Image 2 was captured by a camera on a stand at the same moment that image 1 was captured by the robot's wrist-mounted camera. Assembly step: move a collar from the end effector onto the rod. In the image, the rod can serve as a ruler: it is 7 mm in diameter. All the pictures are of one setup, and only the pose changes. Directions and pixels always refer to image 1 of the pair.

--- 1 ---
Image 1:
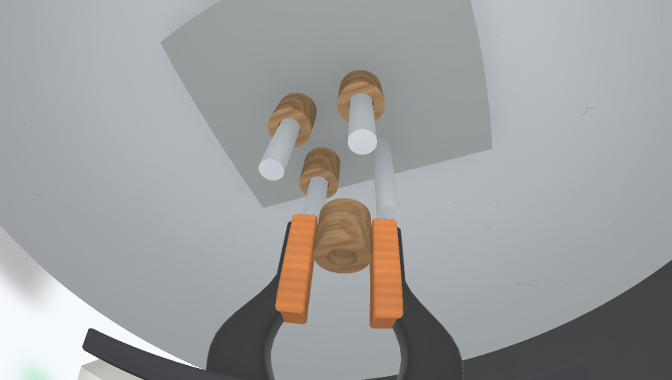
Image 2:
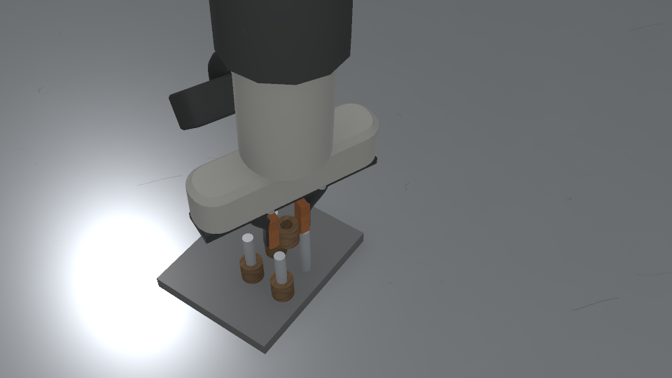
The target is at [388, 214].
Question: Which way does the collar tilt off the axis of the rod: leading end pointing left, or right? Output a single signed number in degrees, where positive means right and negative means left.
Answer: 1
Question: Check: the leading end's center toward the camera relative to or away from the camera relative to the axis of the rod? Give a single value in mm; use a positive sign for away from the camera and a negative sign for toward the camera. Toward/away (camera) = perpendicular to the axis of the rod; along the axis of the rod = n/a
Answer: 0.2

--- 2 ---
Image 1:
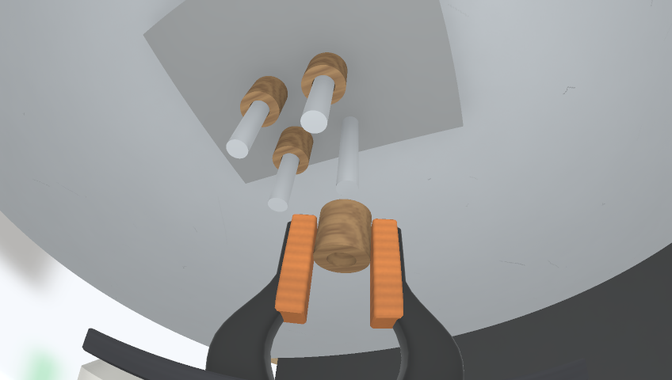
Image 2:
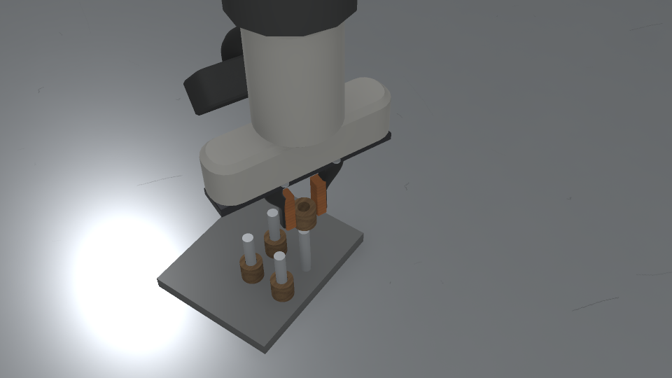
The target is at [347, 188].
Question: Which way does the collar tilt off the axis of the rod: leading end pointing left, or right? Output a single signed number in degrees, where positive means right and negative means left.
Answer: 2
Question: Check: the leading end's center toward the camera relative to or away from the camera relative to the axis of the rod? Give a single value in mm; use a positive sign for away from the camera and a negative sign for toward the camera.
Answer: 1.7

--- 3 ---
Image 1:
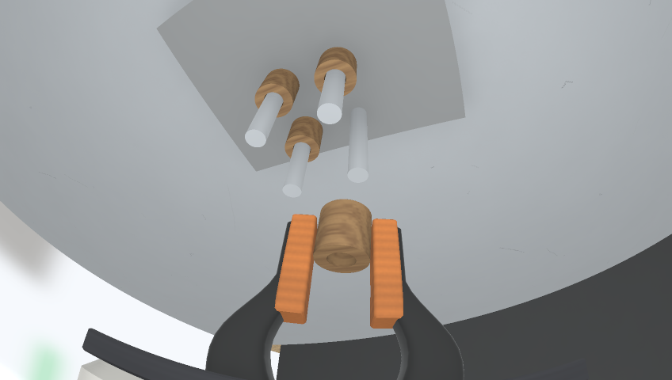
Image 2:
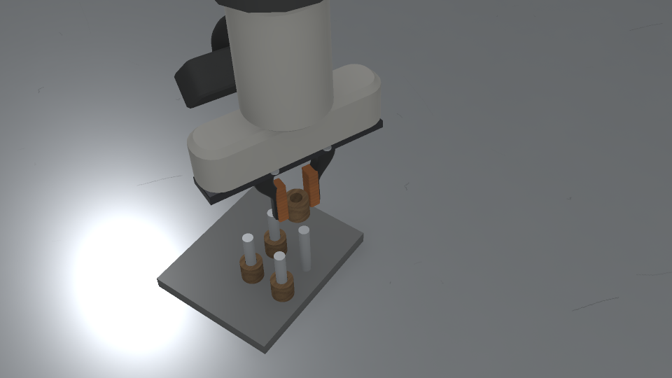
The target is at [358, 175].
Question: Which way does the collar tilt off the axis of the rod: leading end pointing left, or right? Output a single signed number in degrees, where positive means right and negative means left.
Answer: 2
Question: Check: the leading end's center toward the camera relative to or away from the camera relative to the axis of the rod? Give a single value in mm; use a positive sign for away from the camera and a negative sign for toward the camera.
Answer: -0.4

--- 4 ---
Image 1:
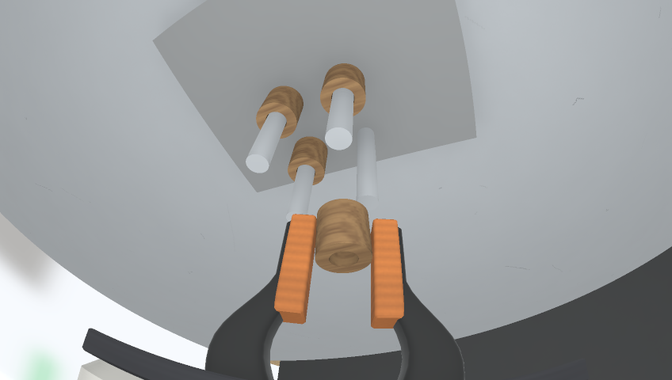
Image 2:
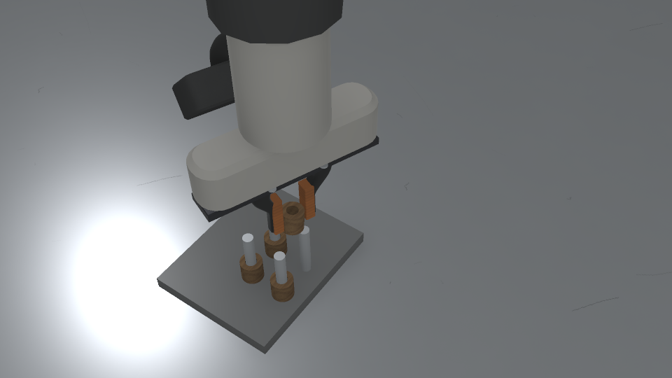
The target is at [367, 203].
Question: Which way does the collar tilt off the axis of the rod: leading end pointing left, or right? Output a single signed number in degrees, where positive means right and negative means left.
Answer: -4
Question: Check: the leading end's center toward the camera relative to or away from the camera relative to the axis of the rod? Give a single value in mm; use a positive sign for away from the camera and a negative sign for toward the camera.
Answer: -1.6
